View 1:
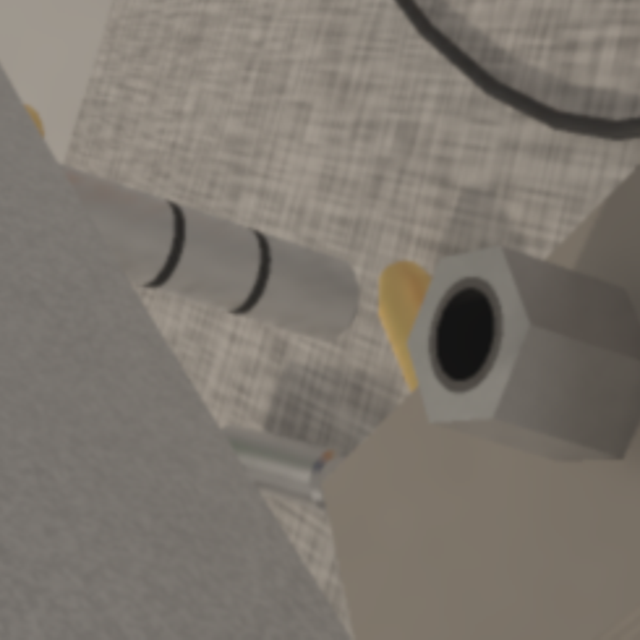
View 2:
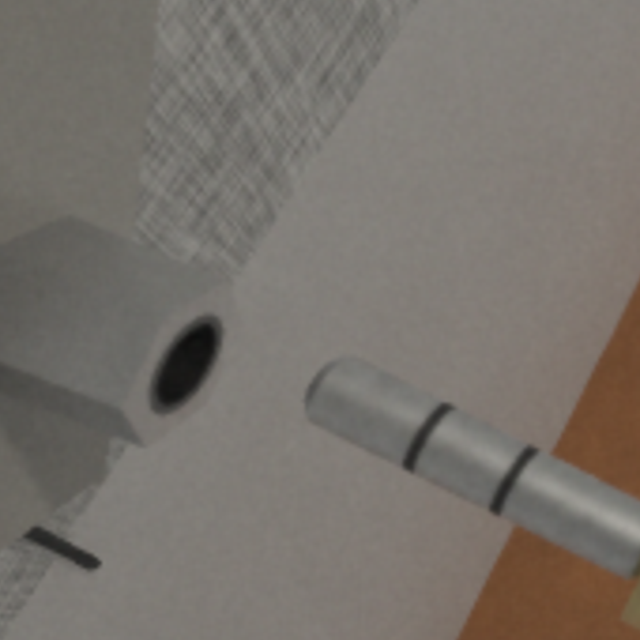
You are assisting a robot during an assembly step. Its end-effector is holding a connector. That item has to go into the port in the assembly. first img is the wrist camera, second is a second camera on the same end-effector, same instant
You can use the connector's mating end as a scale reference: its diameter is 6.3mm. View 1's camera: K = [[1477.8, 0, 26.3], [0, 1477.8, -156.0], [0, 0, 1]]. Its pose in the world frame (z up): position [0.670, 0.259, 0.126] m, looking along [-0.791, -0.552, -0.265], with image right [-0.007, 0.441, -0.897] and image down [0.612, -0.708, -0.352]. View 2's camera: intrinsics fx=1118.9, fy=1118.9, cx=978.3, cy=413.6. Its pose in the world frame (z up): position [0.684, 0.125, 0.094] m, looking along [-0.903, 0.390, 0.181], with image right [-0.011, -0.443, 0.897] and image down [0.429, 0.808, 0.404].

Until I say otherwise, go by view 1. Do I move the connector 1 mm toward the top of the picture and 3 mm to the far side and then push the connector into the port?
No. That move goes the wrong way. Swing the connector's tail end 4.7° to the far side, pivoting on its leading end. Move the connector 1 mm toward the top of the picture and 3 mm to the near side. Then push it straight in.
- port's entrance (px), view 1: (464, 334)
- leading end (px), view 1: (340, 303)
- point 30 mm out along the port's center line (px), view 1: (121, 223)
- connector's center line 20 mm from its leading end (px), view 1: (120, 231)
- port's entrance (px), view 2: (187, 364)
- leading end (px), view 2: (321, 383)
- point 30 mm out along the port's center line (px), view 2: (551, 511)
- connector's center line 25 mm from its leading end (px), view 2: (604, 525)
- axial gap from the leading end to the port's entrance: 10 mm
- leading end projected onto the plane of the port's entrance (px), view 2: (201, 334)
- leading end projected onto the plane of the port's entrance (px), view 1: (443, 336)
